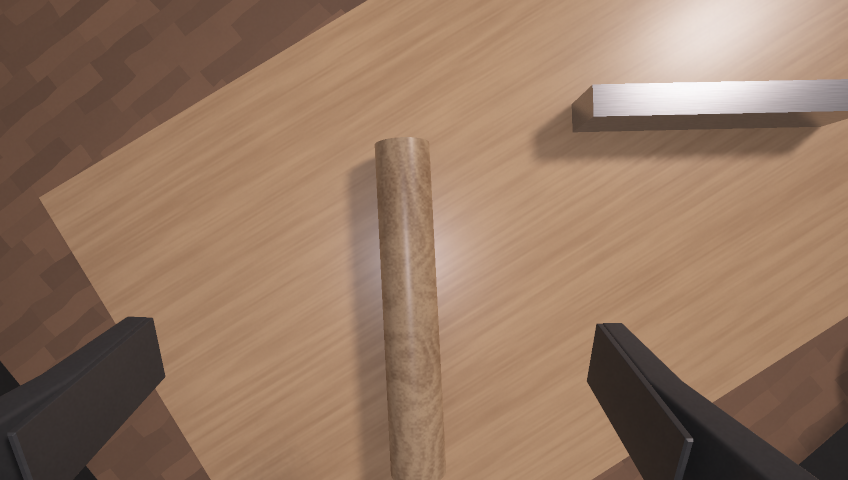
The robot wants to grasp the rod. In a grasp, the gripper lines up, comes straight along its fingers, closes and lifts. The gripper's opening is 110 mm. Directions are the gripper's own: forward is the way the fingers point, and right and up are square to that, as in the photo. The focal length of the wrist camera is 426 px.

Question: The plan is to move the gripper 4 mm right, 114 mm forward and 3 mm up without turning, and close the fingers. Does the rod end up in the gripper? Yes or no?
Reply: No

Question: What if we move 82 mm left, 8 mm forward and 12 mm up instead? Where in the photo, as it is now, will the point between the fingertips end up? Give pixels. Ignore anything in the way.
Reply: (65, 287)

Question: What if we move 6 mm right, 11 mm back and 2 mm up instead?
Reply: (397, 371)

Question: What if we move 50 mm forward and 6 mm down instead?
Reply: (390, 288)

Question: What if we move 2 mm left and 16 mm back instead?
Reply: (361, 391)

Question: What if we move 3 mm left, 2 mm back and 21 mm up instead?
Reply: (363, 279)

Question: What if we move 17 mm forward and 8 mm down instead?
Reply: (382, 342)

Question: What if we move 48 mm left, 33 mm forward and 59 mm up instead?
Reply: (213, 102)
